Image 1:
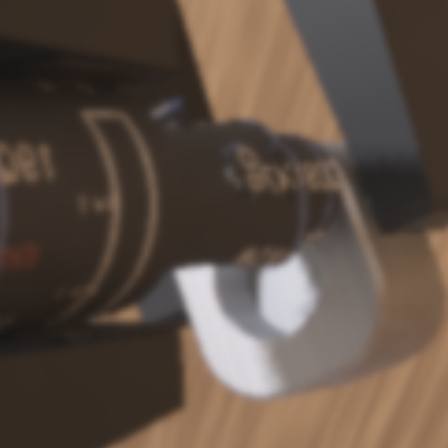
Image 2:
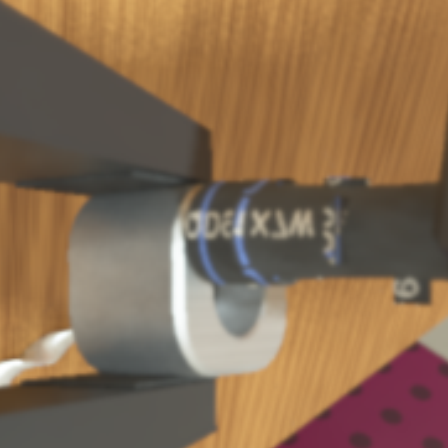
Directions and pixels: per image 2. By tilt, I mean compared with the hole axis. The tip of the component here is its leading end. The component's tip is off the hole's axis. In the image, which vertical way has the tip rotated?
Up

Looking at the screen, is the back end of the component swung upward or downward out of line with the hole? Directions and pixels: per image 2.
downward

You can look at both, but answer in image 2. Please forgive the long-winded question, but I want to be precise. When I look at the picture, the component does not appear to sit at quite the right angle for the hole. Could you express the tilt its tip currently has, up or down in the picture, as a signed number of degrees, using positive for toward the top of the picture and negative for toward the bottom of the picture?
+2°

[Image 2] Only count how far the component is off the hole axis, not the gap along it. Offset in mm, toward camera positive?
6.9 mm

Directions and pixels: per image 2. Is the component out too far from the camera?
No

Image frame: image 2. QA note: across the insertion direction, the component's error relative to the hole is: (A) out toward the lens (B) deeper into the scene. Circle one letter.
A

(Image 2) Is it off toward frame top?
Yes

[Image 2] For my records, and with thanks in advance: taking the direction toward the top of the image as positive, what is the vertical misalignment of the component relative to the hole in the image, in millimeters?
+6.5 mm

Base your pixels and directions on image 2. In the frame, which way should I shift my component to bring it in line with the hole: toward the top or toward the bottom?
bottom
